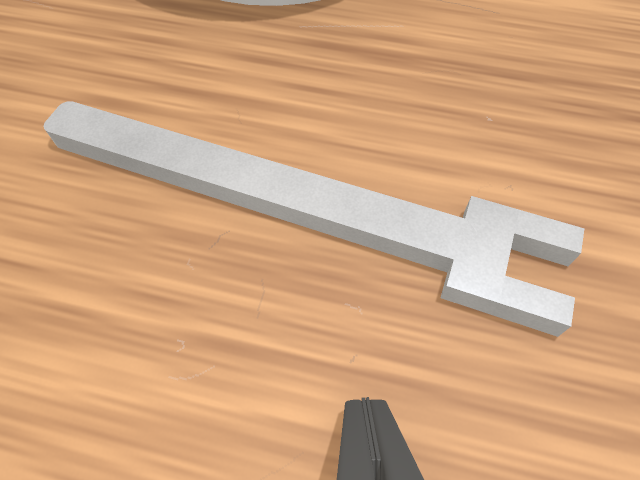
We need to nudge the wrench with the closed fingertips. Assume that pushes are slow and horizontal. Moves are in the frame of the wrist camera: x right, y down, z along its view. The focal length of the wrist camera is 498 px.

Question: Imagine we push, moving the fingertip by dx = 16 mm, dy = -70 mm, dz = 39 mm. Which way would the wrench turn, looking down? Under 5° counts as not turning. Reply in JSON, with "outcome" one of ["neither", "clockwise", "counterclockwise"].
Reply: {"outcome": "counterclockwise"}
